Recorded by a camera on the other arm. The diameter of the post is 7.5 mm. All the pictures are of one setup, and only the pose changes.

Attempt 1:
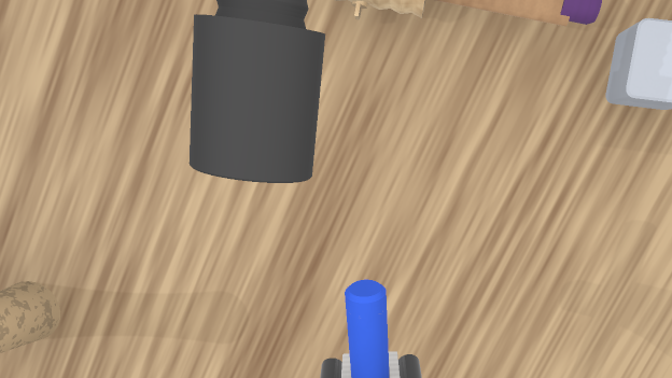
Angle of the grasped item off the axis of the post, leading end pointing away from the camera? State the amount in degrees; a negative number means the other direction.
-12

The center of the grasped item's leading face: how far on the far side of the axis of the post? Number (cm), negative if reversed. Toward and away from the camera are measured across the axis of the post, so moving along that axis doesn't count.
-0.48

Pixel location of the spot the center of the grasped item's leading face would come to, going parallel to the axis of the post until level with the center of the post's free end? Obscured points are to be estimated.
[273, 312]

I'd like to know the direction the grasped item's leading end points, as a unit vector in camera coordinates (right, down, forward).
[-0.13, 0.94, 0.32]

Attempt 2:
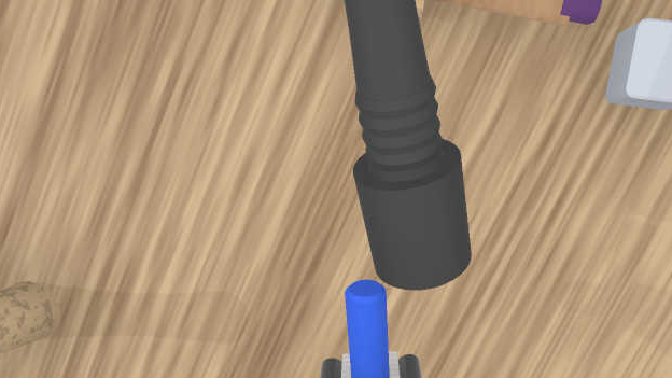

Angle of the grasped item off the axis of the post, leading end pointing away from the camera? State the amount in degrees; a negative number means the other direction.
7

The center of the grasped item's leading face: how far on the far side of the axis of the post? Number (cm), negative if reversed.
0.54

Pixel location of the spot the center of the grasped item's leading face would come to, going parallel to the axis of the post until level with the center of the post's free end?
[422, 270]

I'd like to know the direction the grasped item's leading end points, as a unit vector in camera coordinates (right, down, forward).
[0.17, 0.77, 0.62]

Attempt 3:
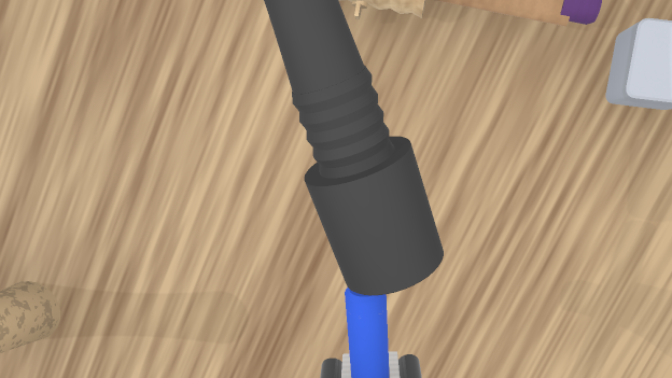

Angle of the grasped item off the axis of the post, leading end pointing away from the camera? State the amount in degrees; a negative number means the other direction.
-2

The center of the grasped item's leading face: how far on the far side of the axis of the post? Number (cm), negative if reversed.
-0.06

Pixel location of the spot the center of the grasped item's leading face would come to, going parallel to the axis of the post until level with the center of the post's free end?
[395, 288]

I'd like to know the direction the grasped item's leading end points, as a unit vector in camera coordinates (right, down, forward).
[0.30, 0.82, 0.49]

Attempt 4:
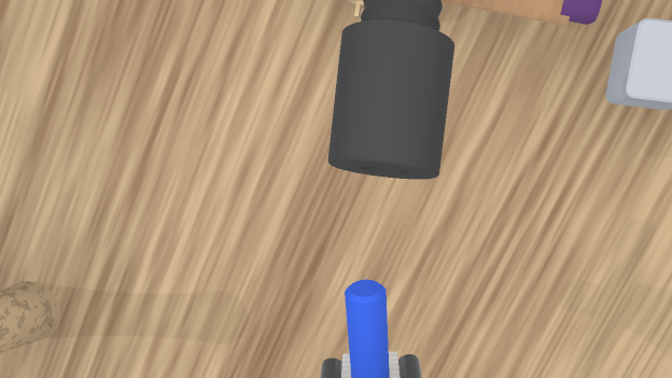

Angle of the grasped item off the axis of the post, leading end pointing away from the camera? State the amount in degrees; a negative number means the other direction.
-29

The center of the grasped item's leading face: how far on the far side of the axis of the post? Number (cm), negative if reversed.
-0.05

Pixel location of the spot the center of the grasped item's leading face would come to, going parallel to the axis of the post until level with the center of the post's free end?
[387, 288]

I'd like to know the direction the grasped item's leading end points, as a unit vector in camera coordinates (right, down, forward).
[-0.12, 0.99, 0.06]
